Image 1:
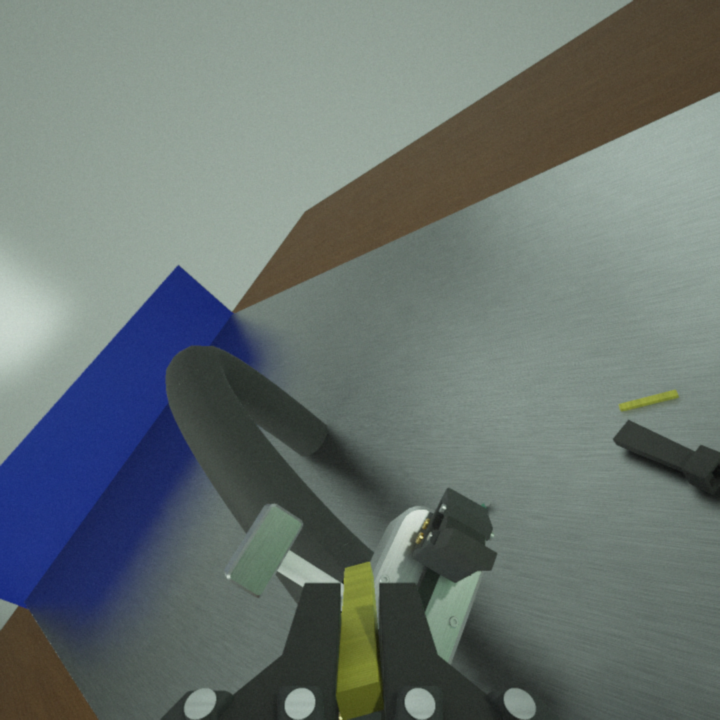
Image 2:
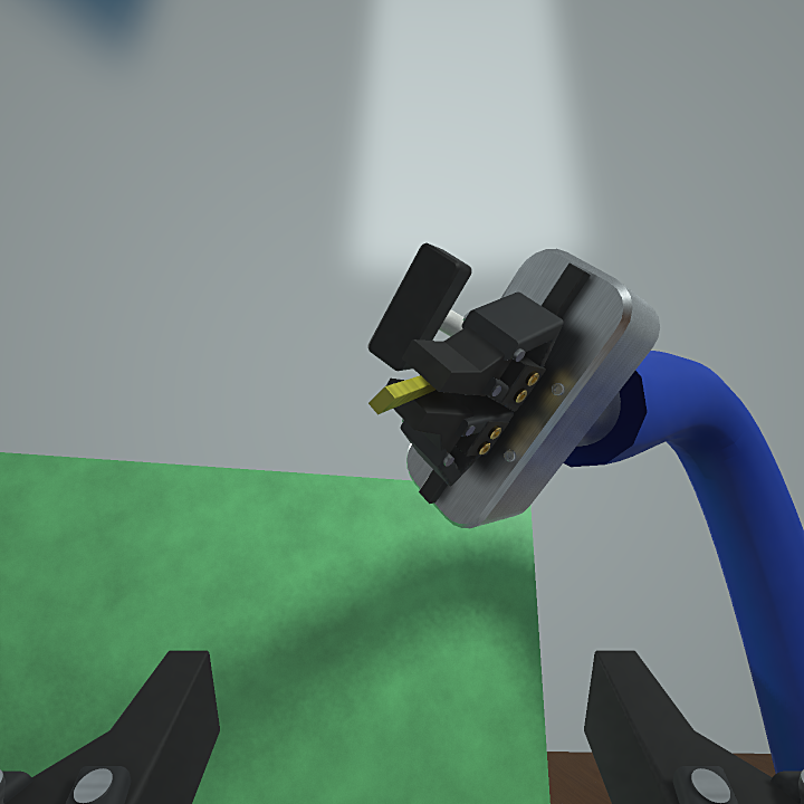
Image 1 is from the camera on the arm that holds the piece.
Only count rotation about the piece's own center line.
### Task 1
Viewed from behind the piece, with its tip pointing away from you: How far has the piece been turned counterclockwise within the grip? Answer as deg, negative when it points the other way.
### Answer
14
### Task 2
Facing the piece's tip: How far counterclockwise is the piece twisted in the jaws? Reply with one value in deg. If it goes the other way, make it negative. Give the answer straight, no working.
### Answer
-14
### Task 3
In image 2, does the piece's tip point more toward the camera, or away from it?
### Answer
Toward
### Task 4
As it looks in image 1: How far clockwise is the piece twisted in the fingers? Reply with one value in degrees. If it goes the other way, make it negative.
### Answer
-14
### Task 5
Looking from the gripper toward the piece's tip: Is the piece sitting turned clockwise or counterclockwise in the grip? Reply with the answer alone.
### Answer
Counterclockwise
